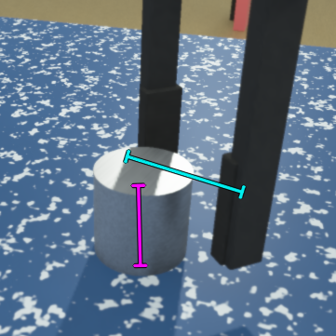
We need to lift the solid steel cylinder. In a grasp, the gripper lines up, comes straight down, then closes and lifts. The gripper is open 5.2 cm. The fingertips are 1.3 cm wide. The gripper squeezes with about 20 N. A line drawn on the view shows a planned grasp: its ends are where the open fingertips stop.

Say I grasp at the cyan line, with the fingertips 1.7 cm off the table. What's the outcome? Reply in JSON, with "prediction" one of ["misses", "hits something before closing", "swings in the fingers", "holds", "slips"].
{"prediction": "misses"}
